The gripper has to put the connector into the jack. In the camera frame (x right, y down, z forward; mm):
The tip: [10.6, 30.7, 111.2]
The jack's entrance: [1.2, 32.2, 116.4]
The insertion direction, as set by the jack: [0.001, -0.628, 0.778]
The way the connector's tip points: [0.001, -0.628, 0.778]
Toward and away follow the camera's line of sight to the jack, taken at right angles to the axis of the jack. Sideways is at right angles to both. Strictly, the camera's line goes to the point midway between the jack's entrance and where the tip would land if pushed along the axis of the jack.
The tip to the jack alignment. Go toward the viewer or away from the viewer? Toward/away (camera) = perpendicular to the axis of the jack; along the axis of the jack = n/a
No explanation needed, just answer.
away
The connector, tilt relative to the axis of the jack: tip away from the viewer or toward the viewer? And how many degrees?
0 deg
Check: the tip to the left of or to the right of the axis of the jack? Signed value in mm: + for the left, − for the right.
-9.7
